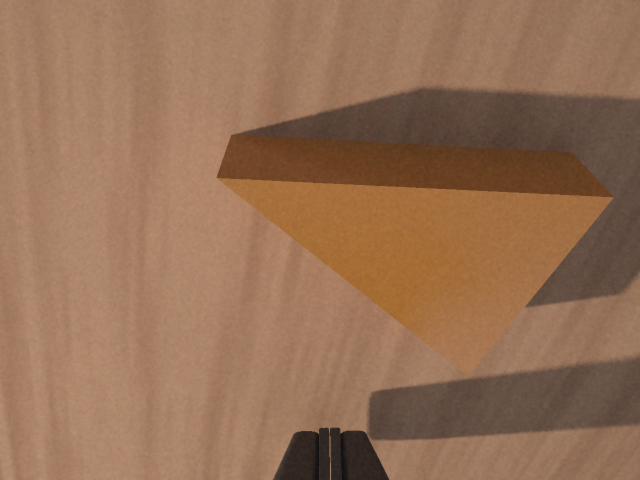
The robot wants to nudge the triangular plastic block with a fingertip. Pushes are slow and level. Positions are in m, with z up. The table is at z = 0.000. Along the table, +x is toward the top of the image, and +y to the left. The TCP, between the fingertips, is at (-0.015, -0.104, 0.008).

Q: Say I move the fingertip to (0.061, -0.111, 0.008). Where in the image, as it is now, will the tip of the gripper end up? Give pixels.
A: (379, 126)

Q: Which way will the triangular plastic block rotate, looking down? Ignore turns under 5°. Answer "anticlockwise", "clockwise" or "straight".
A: clockwise

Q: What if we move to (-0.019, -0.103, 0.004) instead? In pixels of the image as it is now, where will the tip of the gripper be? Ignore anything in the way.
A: (325, 451)

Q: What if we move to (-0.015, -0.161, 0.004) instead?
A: (581, 435)

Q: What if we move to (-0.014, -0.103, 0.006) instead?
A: (322, 441)
